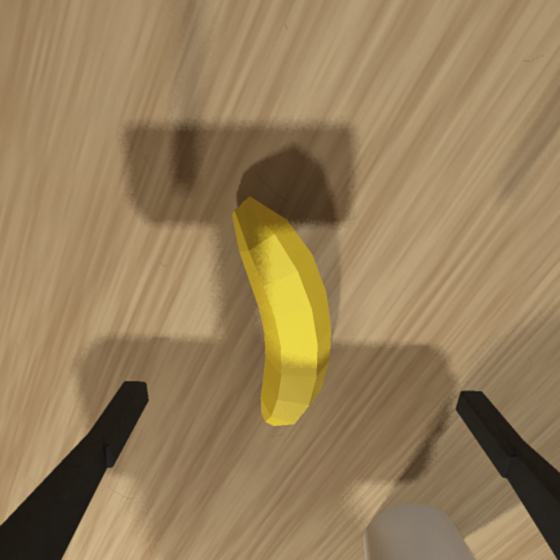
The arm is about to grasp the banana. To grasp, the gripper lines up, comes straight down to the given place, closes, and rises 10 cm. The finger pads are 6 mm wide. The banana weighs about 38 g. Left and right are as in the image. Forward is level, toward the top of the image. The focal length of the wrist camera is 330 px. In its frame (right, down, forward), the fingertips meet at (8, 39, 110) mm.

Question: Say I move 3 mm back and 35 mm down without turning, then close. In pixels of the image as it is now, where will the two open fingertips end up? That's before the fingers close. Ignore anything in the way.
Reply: (179, 342) and (415, 349)

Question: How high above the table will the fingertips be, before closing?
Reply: 8 mm

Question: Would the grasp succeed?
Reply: Yes.
